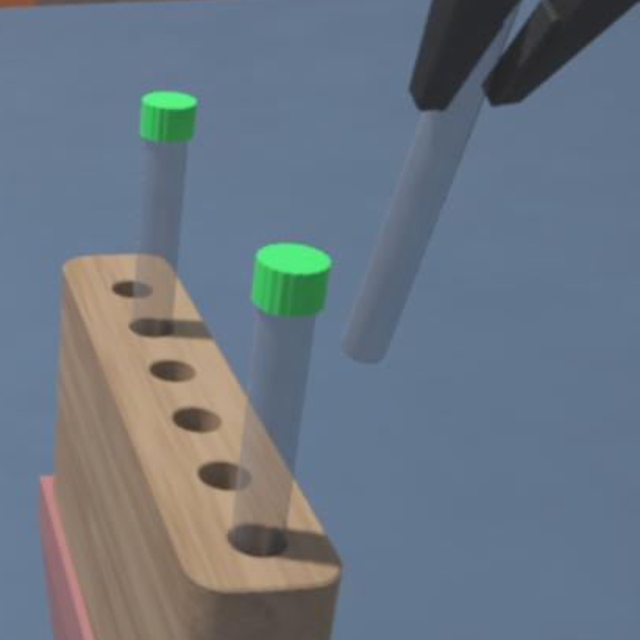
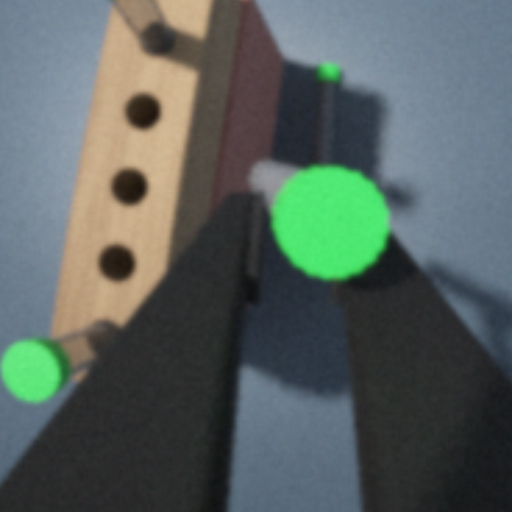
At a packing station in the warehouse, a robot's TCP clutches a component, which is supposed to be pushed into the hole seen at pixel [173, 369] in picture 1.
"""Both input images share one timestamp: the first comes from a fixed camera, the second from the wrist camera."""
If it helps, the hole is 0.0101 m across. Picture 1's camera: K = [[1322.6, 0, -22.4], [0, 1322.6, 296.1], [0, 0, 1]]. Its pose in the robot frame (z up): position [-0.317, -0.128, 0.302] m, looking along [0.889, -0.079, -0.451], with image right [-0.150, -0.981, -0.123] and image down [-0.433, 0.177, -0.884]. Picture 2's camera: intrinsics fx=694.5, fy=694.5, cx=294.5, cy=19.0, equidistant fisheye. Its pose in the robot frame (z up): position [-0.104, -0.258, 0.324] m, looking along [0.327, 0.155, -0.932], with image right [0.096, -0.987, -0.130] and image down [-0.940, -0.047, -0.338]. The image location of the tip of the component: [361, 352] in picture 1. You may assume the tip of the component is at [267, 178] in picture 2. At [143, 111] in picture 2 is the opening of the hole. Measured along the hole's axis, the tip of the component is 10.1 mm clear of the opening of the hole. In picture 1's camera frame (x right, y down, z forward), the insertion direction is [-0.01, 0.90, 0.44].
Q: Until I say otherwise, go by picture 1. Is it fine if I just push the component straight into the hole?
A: Not yet. Tilt the component's rear end 9.2 degrees left and 4.6 degrees away from the camera, pivoting on its leading end. Move the component 38.7 mm left. Then guide it straight in.
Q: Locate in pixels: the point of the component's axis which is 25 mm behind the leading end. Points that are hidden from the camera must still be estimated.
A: [399, 250]
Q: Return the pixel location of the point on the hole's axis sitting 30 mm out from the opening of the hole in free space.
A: [184, 244]
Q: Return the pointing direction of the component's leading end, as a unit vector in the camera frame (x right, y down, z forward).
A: [-0.15, 0.83, 0.54]
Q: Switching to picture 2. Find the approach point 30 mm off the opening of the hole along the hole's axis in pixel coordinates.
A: [116, 85]
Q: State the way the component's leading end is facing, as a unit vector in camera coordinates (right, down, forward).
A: [-0.11, 0.18, 0.98]
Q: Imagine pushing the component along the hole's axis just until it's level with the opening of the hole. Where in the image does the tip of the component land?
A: [269, 182]
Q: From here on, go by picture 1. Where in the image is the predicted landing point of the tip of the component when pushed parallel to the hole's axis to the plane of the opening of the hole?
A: [354, 393]
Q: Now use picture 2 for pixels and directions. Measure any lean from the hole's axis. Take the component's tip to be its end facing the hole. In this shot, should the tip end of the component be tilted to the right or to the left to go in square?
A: It should be tilted to the right.
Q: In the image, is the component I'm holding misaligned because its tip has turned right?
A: No
